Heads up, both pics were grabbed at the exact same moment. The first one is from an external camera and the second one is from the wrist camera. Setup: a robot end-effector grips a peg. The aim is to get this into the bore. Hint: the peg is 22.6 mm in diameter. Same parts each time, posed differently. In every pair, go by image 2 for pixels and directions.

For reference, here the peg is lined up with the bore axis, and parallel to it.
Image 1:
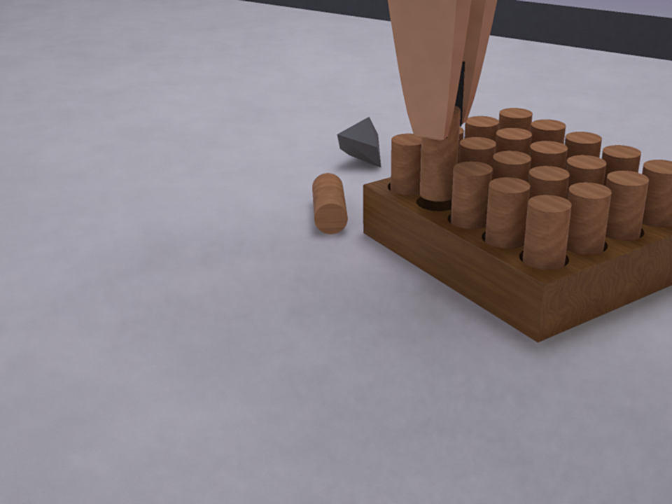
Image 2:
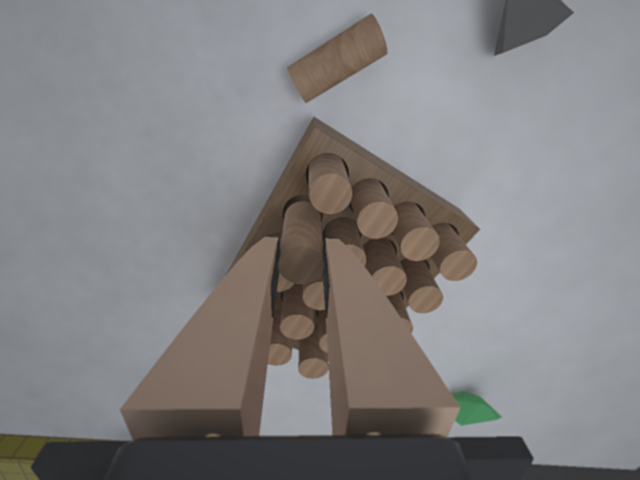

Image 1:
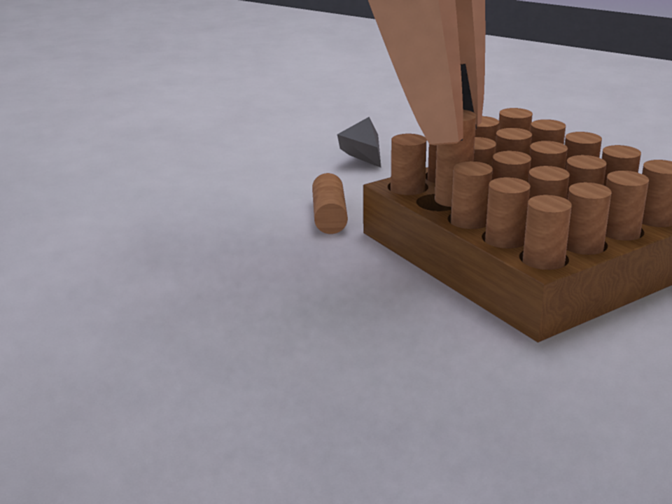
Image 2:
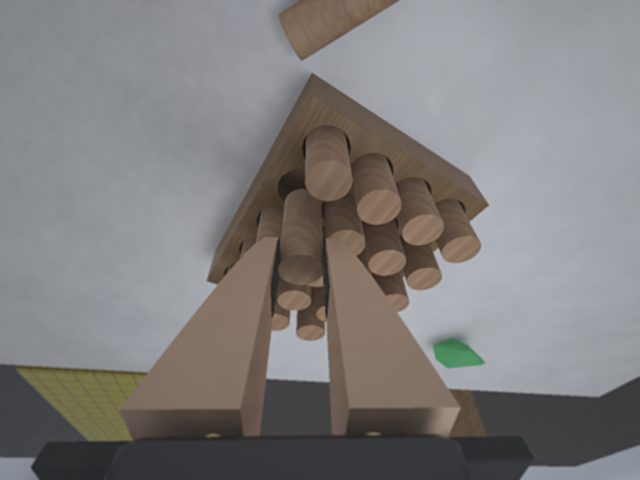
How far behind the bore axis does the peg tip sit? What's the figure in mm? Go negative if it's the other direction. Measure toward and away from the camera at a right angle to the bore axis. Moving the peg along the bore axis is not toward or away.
9.2
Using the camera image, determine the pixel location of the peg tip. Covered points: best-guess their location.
[303, 204]

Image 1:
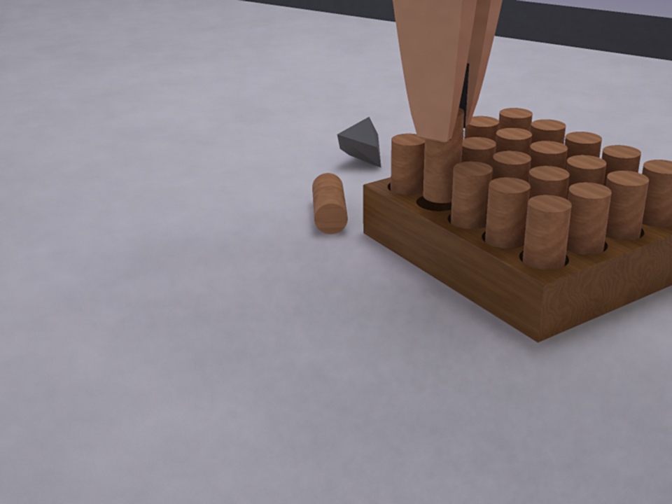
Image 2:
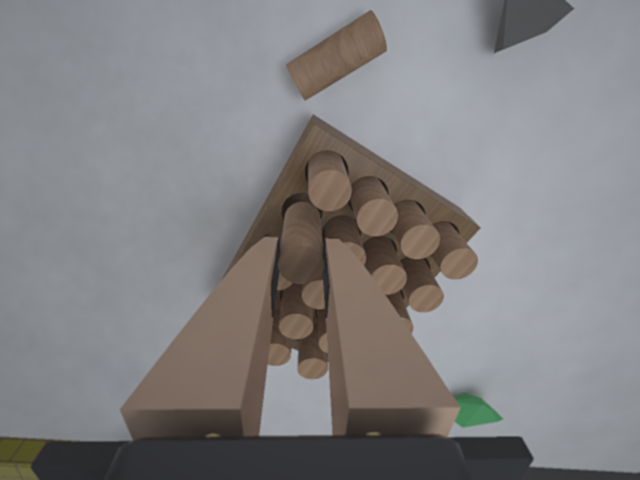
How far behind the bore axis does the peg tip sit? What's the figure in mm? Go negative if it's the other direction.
2.1
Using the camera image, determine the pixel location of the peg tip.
[302, 218]
